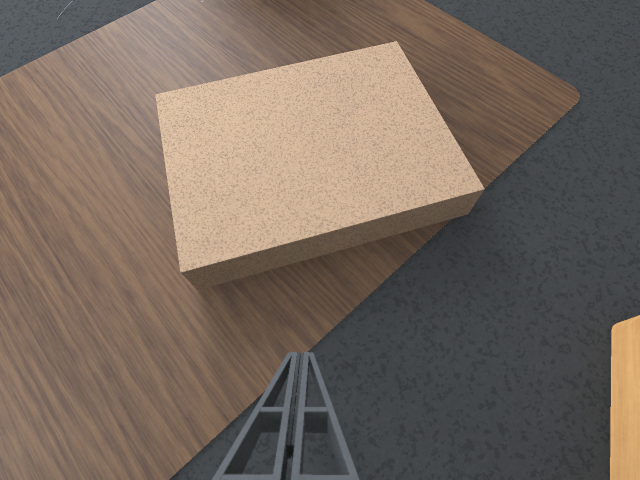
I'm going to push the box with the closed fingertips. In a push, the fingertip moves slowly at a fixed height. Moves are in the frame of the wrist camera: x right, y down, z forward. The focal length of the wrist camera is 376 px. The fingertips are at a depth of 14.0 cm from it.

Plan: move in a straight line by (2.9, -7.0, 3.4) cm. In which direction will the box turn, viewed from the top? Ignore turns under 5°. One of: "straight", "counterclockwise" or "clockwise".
counterclockwise

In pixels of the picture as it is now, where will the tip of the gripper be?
(366, 184)

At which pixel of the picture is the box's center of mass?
(307, 152)
